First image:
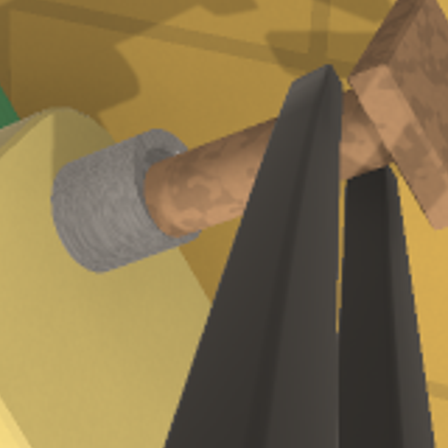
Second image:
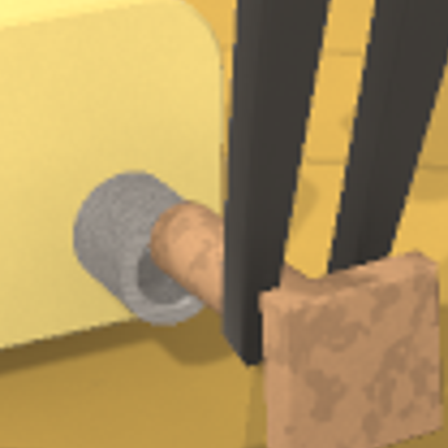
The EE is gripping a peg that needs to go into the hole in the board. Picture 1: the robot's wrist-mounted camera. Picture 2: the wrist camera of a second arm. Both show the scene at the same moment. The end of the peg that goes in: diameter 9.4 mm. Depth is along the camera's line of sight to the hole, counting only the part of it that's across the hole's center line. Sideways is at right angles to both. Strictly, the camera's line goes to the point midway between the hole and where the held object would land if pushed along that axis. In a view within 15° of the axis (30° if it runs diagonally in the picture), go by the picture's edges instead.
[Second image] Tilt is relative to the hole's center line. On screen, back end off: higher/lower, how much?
Higher, 2°

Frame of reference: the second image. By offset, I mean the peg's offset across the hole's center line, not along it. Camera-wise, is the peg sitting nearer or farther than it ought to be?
nearer

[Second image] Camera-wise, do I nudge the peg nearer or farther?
farther

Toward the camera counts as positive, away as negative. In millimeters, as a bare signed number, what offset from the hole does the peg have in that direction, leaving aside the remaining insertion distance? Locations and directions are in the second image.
3.4

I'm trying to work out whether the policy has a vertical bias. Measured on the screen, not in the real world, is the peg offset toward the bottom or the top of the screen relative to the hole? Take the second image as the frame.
Top
